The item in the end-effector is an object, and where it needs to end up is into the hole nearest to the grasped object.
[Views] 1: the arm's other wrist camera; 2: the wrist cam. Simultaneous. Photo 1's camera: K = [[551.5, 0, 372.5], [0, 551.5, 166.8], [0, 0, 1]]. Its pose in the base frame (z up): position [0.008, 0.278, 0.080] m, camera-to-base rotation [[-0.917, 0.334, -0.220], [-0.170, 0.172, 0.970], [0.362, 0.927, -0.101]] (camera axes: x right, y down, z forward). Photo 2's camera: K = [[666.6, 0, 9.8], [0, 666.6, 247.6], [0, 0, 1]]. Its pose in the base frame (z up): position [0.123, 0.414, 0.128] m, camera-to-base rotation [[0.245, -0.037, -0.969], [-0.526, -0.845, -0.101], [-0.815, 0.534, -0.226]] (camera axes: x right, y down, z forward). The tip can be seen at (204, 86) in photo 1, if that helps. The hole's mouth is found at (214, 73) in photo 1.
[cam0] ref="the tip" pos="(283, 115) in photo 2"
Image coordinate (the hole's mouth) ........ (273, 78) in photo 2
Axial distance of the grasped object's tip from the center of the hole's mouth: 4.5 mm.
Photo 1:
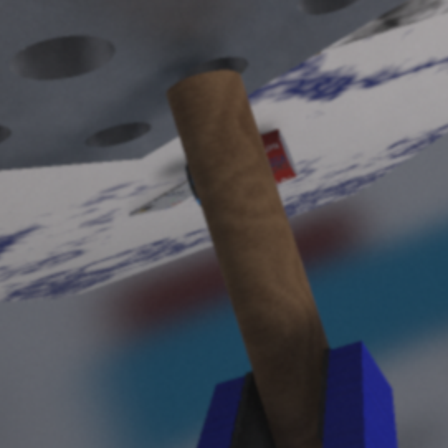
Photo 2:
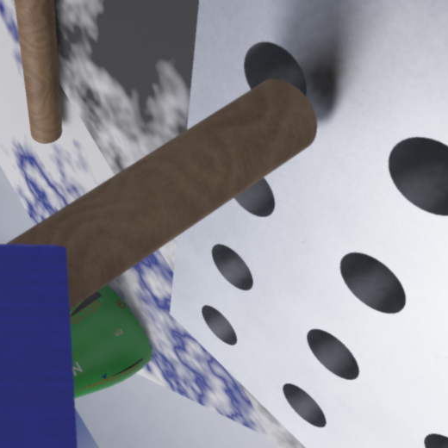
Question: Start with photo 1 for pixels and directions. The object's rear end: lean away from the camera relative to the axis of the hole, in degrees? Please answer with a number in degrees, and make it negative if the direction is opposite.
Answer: 1
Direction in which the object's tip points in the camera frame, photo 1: [-0.33, -0.94, 0.09]
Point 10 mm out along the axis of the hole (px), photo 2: (237, 102)
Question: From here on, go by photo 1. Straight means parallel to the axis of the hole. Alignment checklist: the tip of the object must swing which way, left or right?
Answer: left
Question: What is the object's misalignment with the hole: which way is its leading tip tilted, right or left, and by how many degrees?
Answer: Right, 2 degrees
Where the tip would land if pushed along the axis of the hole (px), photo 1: (197, 66)
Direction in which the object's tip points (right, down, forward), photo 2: [0.82, -0.52, 0.26]
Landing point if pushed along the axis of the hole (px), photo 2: (299, 104)
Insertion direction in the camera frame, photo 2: [0.81, -0.53, 0.23]
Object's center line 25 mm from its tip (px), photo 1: (240, 198)
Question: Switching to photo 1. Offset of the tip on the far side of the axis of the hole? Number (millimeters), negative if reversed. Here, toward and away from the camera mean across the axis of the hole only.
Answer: -7
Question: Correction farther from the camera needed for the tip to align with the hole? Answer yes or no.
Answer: Yes
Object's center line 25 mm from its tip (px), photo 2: (189, 177)
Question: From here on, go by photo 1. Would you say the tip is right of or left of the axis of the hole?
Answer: Left
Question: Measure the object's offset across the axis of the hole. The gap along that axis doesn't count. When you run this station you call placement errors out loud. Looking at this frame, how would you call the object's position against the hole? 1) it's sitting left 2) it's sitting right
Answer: 1
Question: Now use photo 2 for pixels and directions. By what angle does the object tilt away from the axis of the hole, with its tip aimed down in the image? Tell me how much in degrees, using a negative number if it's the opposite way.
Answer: 1
